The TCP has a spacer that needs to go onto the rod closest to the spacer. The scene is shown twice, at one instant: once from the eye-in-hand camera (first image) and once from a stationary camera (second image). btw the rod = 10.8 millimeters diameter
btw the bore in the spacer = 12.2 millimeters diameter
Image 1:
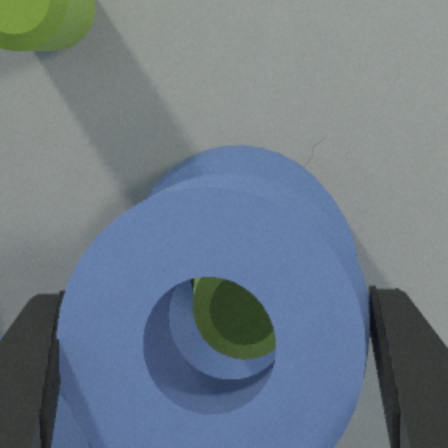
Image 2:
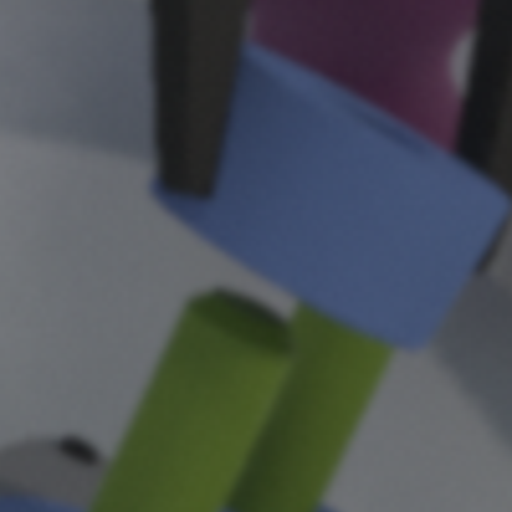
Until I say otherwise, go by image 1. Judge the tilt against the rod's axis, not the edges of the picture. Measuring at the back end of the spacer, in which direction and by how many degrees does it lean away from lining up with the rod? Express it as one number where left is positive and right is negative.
+8°
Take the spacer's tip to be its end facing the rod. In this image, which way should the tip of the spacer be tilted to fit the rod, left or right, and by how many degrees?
Left, 8 degrees
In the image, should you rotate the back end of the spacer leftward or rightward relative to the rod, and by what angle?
Rightward, 8°
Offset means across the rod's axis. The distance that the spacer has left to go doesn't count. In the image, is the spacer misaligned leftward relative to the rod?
Yes
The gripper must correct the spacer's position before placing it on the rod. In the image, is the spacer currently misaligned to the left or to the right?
To the left
